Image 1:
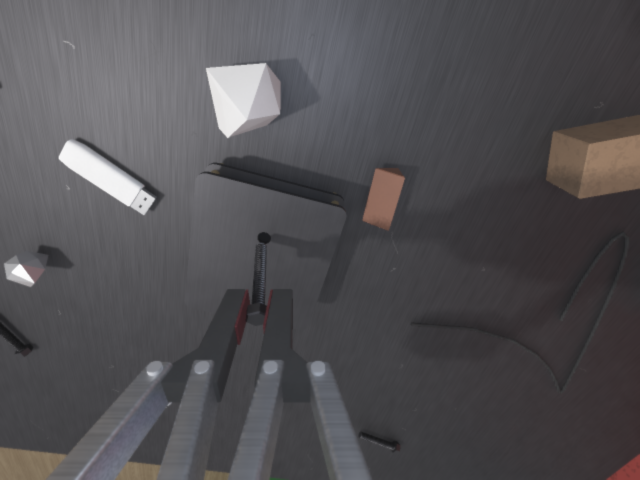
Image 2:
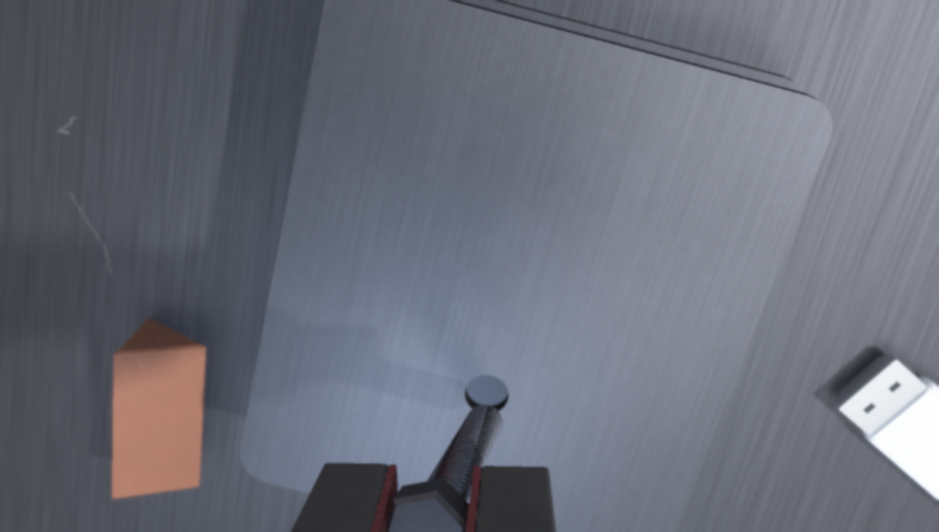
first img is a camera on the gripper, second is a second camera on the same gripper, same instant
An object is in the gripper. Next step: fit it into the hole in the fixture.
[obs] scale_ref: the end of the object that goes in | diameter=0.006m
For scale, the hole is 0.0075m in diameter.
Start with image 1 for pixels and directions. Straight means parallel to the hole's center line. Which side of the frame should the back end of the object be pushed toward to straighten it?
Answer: Left
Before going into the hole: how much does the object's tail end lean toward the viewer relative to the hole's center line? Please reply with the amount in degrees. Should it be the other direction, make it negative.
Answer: -10.2
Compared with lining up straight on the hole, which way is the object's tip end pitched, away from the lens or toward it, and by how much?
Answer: Toward the lens, 10.2°
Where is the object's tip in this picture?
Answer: [261, 246]
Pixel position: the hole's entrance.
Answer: [264, 238]
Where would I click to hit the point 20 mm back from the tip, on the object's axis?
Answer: [259, 275]
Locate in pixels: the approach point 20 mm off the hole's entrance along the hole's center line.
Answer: [258, 258]
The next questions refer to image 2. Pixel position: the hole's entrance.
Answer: [486, 394]
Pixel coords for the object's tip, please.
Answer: [484, 421]
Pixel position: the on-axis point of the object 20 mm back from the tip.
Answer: [462, 463]
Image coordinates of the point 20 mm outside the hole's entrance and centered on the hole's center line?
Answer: [479, 458]
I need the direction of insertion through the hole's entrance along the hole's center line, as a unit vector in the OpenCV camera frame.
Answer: [0.07, -0.36, 0.93]
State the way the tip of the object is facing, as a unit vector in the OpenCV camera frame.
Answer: [0.17, -0.14, 0.97]
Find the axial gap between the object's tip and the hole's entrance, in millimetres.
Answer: 9
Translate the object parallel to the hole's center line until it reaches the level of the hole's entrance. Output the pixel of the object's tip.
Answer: [488, 395]
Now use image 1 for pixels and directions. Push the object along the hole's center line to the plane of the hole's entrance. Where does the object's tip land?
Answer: [263, 238]
